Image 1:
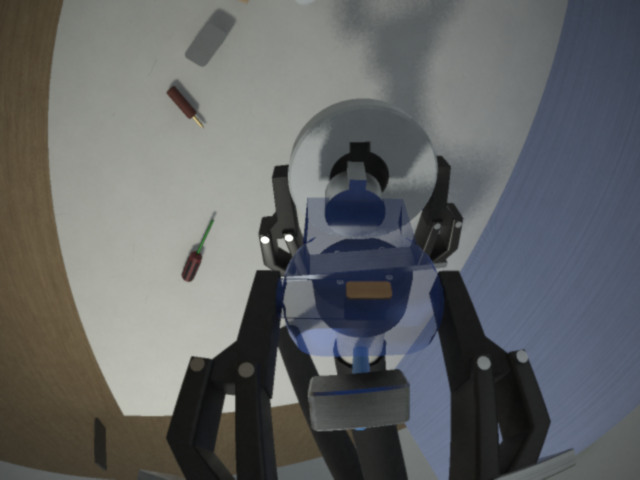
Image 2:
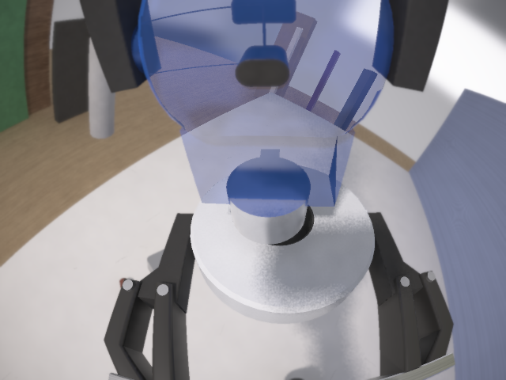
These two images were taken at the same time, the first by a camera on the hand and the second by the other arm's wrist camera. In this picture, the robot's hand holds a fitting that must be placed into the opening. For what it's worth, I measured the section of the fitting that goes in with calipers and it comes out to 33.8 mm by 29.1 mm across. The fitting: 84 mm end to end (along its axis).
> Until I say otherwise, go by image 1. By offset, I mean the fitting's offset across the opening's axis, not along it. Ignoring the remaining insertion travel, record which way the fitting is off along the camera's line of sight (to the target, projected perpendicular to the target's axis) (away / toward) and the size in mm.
Away, 4.0 mm
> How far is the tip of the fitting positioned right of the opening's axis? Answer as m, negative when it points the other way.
-0.0053
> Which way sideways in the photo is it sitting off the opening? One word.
left
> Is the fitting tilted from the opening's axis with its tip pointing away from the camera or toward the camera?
toward
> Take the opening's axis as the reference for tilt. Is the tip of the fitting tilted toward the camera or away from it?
toward
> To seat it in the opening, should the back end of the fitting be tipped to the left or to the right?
right
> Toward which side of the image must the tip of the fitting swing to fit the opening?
Left
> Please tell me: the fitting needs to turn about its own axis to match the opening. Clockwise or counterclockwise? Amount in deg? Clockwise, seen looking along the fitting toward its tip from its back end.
counterclockwise, 3°
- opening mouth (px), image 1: (359, 178)
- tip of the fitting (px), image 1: (352, 192)
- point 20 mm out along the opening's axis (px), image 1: (365, 197)
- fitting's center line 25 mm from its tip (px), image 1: (356, 224)
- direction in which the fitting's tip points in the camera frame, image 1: [0.01, -0.69, 0.72]
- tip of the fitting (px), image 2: (268, 214)
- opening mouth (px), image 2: (277, 215)
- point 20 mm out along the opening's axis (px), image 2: (281, 179)
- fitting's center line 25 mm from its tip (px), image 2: (268, 167)
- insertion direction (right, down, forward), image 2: [0.00, 0.74, 0.68]
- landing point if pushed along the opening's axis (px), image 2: (268, 224)
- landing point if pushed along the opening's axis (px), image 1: (351, 187)
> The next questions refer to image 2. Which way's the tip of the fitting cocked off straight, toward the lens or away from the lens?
Away
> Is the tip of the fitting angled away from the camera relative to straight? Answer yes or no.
yes
